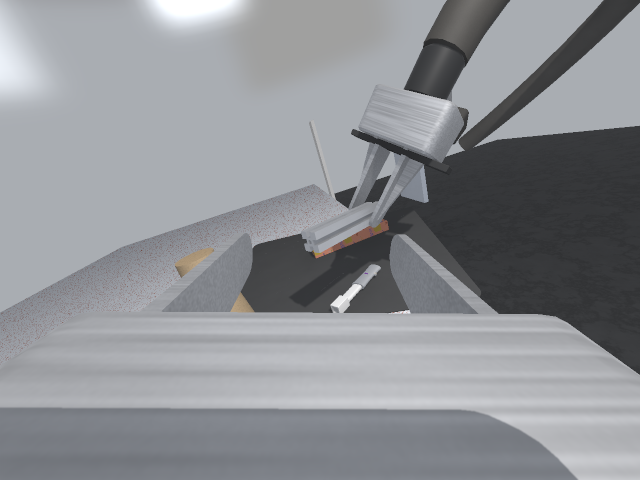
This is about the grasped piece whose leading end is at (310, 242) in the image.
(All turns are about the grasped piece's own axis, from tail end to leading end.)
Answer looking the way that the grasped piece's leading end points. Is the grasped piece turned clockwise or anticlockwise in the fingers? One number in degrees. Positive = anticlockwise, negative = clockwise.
-30
